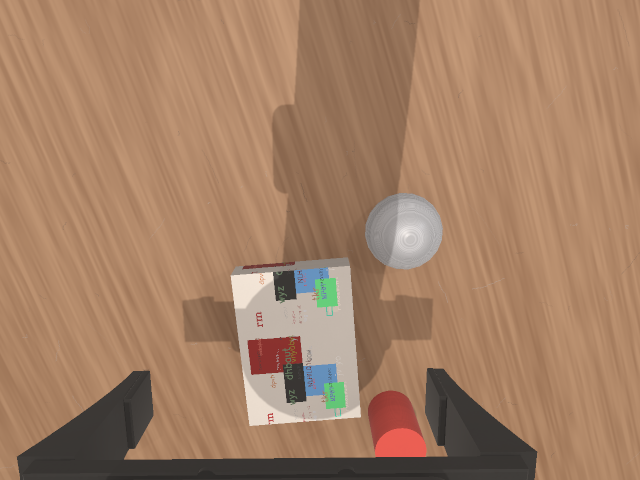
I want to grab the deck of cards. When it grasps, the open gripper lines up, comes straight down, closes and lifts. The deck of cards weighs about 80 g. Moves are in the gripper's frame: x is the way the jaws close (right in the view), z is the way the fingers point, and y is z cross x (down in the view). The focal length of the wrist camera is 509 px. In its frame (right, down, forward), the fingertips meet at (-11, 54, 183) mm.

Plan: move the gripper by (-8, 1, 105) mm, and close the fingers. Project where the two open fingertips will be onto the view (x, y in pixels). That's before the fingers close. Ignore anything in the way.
(197, 298) and (372, 297)

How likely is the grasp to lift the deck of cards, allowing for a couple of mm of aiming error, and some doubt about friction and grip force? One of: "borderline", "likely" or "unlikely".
likely

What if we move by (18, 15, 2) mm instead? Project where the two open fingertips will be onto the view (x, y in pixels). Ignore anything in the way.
(206, 427) and (472, 425)

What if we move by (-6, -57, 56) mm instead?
(167, 209) and (389, 208)
